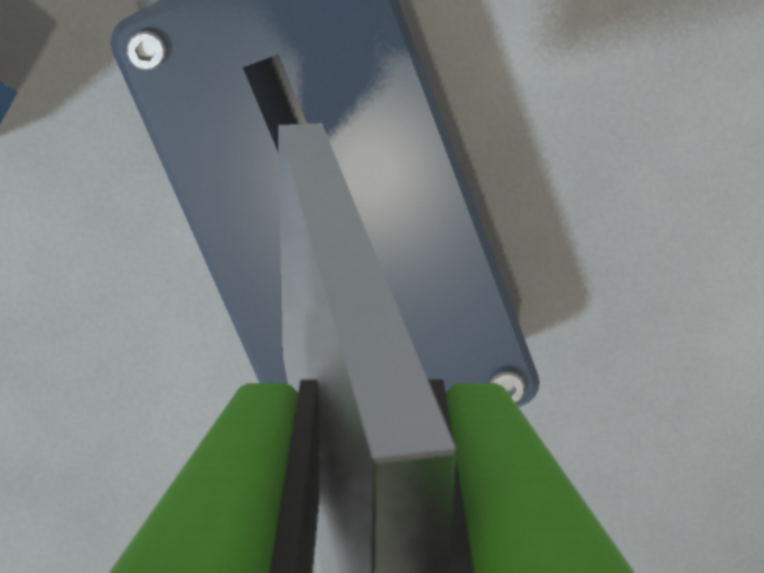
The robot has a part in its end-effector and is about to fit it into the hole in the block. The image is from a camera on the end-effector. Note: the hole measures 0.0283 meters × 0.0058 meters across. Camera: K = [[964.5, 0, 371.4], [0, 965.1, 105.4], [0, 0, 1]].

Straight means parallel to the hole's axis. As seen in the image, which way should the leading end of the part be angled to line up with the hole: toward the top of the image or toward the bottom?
bottom
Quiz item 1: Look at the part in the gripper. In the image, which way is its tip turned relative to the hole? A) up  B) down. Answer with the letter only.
A
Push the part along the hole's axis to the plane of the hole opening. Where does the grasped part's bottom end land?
(319, 136)
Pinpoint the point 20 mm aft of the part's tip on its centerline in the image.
(328, 347)
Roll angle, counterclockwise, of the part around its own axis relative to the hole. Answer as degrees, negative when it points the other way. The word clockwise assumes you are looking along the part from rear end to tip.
-20.9
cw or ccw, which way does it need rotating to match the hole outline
ccw
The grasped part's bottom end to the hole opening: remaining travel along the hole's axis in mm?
45.9 mm
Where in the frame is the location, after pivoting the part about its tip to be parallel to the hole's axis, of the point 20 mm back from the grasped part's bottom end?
(287, 325)
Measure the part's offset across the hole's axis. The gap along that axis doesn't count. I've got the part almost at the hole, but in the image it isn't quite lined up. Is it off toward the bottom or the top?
top
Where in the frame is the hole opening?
(295, 146)
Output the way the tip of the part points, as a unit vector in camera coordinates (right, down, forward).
[-0.19, -0.32, 0.93]
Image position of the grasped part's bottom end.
(301, 243)
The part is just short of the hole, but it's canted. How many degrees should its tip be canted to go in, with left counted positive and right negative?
-10.0°
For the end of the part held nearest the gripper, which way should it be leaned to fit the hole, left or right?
left
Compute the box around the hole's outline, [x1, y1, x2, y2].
[242, 53, 346, 234]
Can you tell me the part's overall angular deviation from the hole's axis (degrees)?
12.0
